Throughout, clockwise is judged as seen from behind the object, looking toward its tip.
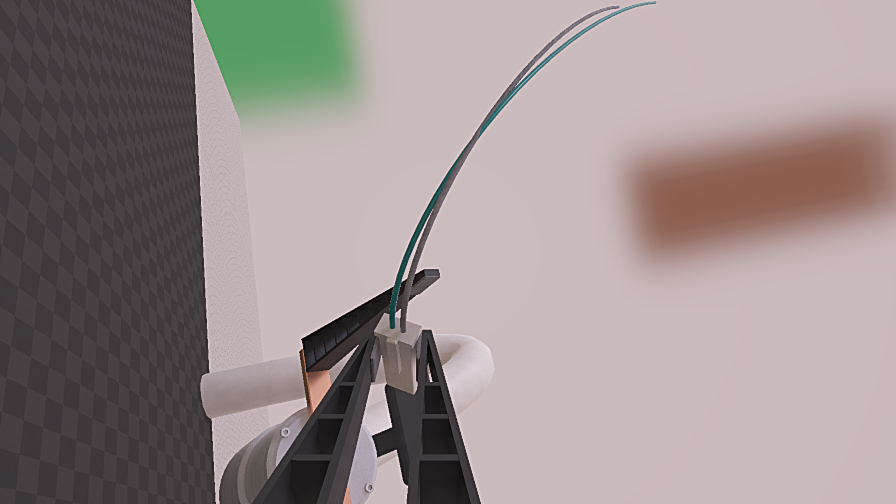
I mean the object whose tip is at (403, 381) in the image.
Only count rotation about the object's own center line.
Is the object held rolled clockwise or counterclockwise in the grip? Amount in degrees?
Clockwise, 22 degrees
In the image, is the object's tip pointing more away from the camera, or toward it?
Away
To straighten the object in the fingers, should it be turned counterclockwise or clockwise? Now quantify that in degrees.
Counterclockwise, 22 degrees
